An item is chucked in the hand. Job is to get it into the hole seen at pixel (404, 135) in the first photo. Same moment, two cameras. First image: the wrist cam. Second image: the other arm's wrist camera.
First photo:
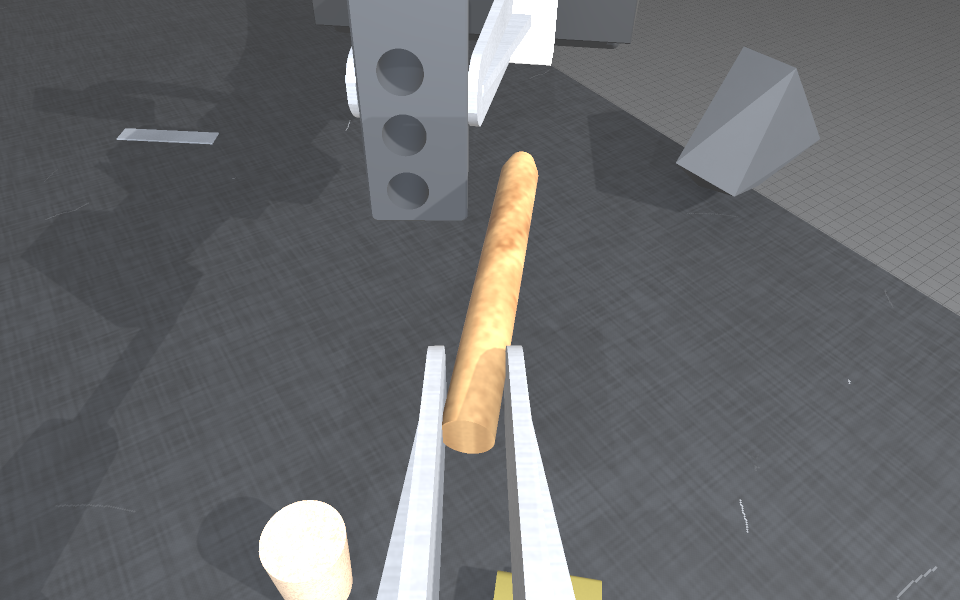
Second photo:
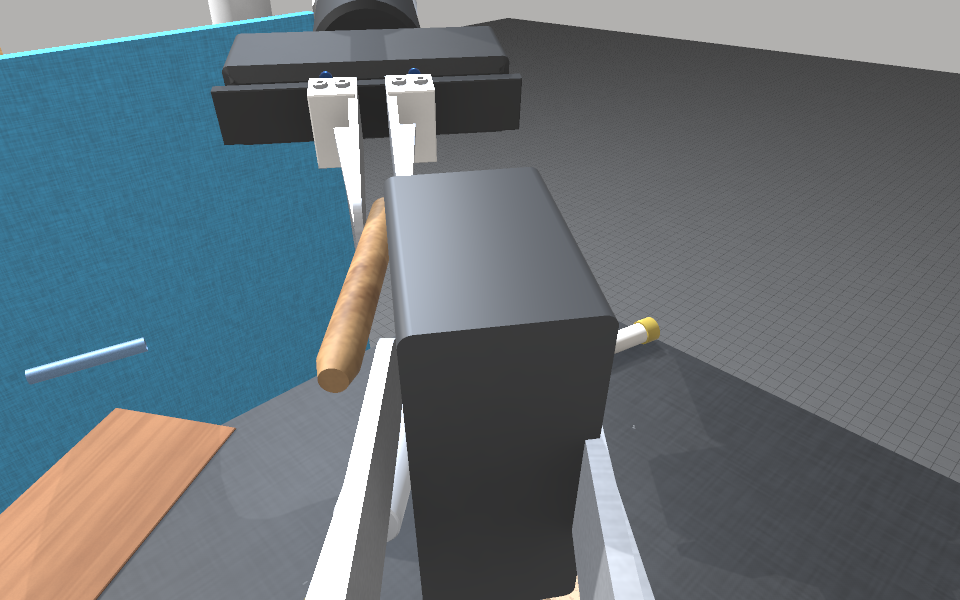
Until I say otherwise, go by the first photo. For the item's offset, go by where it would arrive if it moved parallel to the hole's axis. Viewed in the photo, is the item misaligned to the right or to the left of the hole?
Right
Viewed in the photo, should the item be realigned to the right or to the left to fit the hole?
Left
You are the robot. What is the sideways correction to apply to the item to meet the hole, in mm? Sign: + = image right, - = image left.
-29.5 mm
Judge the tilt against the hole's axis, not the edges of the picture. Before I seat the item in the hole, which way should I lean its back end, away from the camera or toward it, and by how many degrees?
Toward the camera, by 5 degrees.
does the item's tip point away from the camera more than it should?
no
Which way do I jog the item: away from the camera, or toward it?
toward
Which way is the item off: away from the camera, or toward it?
away
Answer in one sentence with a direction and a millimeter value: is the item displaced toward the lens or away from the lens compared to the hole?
It is displaced 5.8 mm away from the lens.
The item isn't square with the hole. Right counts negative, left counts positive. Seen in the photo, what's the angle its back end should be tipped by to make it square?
-9°
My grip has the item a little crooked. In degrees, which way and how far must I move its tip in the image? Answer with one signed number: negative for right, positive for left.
9°
